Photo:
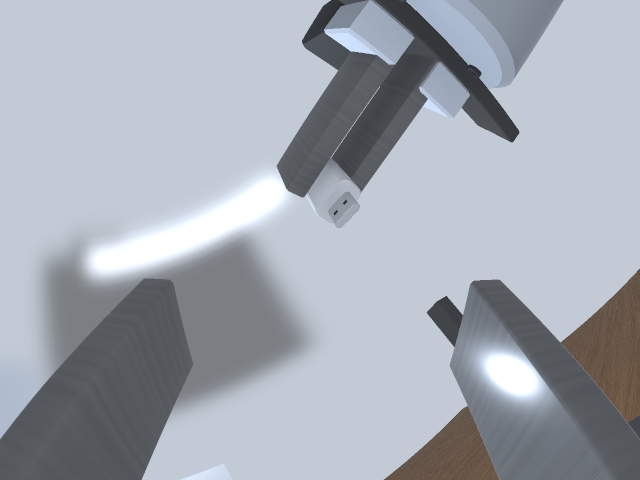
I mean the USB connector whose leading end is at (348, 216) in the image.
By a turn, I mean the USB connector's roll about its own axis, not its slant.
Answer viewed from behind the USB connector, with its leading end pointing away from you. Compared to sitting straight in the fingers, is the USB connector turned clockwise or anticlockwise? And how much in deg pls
Anticlockwise, 9.0 deg

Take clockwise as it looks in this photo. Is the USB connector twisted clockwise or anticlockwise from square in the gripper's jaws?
Clockwise

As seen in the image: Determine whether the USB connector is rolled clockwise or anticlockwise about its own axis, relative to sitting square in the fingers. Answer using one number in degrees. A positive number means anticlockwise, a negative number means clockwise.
-9.0
